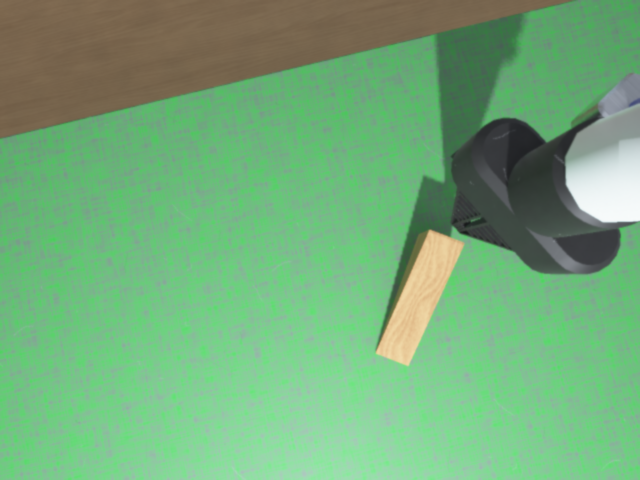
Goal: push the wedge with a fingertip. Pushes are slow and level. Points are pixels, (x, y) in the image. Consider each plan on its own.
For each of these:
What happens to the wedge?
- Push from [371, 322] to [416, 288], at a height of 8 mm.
It slides, and turns counterclockwise by about 25° (seen from above).
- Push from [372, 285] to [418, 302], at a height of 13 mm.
It slides, and turns counterclockwise by about 30° (seen from above).
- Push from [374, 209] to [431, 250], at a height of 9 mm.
It slides, and turns clockwise by about 25° (seen from above).
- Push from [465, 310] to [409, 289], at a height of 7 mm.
It slides, and turns clockwise by about 35° (seen from above).
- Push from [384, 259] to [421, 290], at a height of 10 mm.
It slides, and turns counterclockwise by about 30° (seen from above).
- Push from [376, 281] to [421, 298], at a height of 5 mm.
It slides, and turns counterclockwise by about 35° (seen from above).
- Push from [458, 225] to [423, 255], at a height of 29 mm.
It slides, and turns counterclockwise by about 10° (seen from above).
